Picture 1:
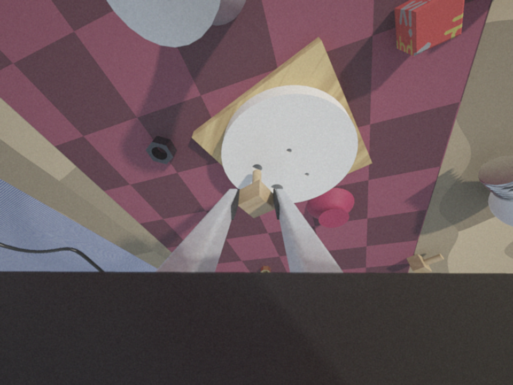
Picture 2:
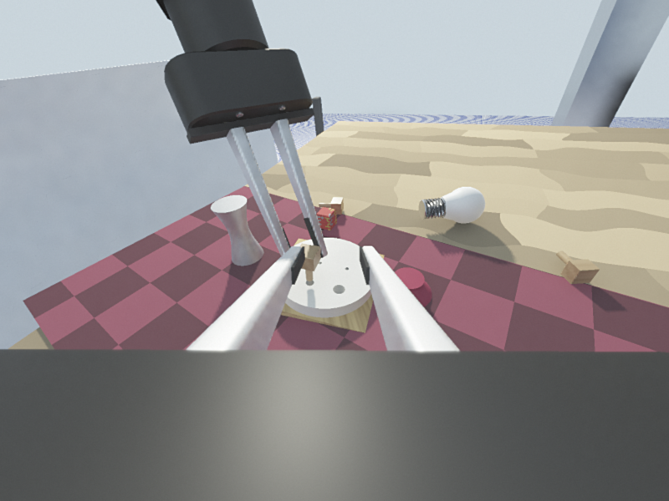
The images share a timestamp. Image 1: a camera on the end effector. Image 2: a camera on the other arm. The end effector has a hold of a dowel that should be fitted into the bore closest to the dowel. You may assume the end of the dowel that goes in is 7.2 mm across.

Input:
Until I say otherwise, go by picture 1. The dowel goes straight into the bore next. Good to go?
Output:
Yes. It's lined up and straight, so guide it straight in.
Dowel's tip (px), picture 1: (257, 172)
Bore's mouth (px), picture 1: (257, 168)
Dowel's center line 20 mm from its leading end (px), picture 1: (256, 191)
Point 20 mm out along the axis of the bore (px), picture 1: (256, 186)
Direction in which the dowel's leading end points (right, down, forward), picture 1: [0.01, -0.73, 0.68]
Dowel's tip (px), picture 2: (309, 278)
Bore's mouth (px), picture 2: (309, 282)
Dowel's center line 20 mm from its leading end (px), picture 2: (308, 263)
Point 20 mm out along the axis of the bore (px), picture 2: (308, 267)
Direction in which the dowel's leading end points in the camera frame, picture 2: [0.00, 0.76, 0.64]
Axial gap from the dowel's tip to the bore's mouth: 5.7 mm
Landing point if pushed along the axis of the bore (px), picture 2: (309, 282)
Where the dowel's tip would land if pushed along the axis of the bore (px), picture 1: (257, 168)
